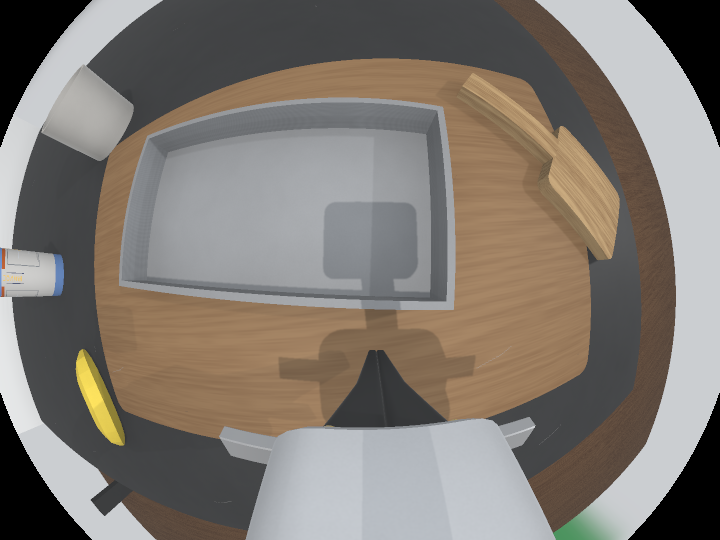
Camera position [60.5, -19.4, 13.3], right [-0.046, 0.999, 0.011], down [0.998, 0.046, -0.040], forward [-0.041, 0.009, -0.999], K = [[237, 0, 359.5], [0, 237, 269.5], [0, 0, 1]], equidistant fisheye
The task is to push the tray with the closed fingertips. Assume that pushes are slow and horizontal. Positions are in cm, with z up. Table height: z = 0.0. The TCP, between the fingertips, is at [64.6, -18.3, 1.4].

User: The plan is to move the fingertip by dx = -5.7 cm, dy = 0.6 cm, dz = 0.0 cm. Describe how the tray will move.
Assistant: It slides, and turns counterclockwise by about 15° (seen from above).

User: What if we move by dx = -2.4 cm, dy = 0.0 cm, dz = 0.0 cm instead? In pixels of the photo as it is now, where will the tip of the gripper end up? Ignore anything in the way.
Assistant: [378, 314]

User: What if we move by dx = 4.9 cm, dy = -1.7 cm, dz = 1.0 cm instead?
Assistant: [339, 443]

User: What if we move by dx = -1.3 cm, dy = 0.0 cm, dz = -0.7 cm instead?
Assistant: [376, 331]

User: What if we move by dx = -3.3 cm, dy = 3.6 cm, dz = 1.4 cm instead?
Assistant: [457, 300]
